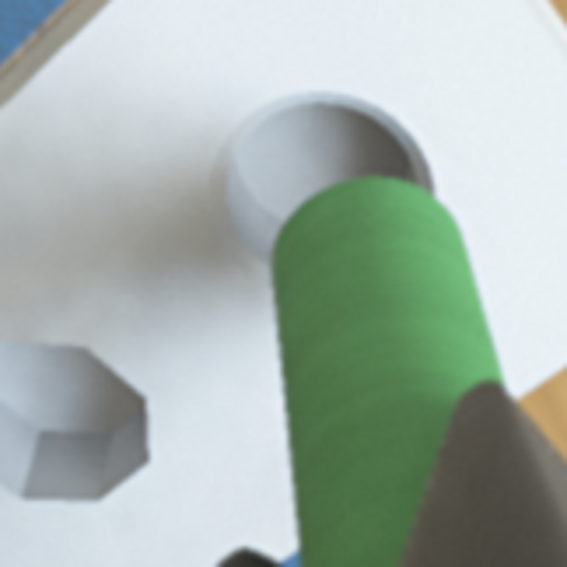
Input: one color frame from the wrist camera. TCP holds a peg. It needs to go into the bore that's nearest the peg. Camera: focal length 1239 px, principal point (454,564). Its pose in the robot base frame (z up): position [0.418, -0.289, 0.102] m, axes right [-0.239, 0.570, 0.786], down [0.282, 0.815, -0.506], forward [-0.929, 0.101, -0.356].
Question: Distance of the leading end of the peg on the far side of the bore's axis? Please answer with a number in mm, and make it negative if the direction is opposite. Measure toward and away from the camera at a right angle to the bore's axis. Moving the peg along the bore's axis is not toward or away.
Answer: 0.8
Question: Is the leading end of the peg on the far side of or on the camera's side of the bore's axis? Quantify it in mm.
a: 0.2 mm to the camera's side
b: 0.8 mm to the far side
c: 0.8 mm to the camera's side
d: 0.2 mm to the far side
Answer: b
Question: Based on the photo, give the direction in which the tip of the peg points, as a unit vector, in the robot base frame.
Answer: [-0.79, -0.62, 0.01]
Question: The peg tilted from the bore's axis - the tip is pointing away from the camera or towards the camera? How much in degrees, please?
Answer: 6° towards
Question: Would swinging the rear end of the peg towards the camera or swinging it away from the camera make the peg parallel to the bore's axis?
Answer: Towards
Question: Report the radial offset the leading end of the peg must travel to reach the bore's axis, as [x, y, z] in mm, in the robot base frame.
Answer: [1.7, -2.8, -2.8]
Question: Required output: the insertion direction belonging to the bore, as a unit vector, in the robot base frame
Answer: [-0.86, -0.51, 0.00]
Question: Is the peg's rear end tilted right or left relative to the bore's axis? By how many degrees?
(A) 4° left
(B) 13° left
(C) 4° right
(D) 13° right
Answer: C
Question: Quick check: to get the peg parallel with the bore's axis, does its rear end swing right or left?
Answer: Left
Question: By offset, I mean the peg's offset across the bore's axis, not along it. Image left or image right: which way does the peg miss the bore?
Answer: Image right
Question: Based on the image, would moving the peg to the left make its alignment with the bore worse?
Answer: No
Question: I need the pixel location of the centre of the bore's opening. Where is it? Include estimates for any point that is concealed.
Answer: (323,204)
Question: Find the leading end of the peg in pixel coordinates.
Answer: (369,266)
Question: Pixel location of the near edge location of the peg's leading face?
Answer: (368,177)
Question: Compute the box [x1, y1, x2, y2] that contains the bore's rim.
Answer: [226, 108, 419, 290]
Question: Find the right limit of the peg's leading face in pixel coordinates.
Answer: (466,260)
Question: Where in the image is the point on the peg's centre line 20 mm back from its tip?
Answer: (395,401)
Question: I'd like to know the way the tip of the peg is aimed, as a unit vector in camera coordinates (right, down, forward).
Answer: [-0.15, -0.73, 0.67]
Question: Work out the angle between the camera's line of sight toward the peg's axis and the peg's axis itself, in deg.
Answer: 34
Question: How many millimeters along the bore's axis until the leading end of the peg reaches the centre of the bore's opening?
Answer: 12.0 mm
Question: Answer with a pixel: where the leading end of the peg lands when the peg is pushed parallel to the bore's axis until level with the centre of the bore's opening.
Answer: (365,210)
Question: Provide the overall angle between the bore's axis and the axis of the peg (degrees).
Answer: 8
